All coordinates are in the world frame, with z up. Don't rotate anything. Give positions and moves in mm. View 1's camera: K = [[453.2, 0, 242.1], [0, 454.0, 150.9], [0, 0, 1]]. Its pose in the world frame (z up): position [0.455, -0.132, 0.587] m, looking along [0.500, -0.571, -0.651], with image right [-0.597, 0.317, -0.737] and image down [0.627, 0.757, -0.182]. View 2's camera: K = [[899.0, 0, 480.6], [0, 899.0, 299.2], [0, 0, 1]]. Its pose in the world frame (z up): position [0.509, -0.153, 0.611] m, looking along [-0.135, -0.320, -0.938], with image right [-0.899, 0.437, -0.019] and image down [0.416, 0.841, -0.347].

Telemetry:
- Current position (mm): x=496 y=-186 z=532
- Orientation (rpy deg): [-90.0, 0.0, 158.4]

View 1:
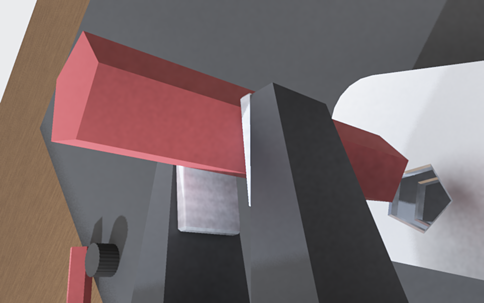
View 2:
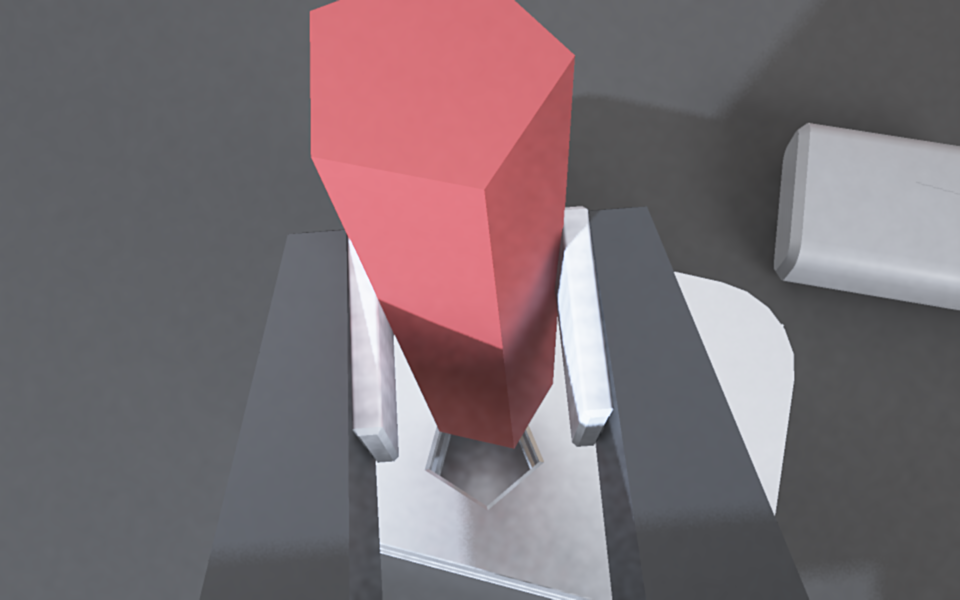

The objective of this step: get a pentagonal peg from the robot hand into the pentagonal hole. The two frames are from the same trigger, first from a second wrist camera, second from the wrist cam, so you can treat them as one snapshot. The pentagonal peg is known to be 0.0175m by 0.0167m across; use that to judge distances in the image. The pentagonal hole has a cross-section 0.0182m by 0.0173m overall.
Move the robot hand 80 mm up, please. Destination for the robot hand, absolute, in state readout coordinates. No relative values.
x=496 y=-186 z=612
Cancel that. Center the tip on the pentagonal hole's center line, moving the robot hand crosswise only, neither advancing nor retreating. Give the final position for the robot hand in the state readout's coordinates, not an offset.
x=499 y=-183 z=532
